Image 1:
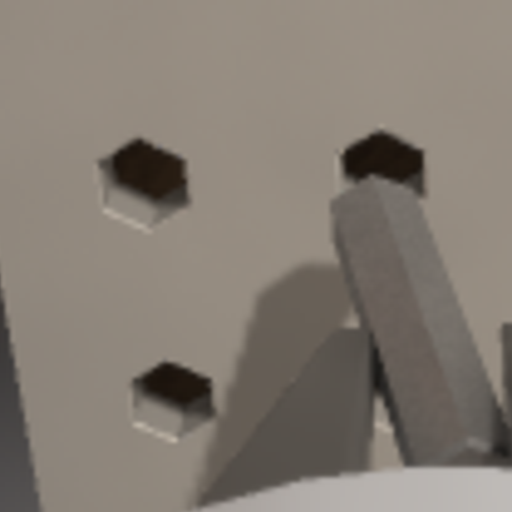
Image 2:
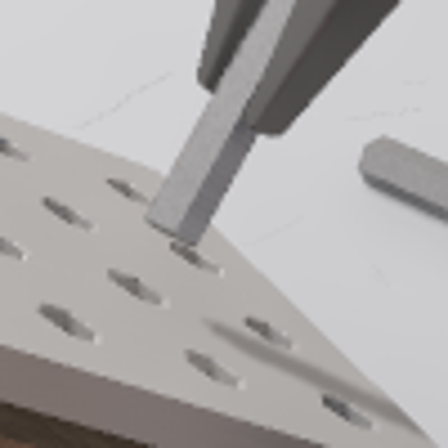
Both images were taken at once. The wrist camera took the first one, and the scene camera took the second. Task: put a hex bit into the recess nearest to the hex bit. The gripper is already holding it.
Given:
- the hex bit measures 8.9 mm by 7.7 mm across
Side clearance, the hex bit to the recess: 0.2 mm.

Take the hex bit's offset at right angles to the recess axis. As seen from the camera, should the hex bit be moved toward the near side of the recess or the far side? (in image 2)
far
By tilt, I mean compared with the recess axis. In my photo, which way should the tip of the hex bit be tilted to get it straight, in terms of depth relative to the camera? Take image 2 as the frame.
Away from the camera
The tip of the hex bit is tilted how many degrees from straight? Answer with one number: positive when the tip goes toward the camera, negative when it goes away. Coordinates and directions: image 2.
+15°
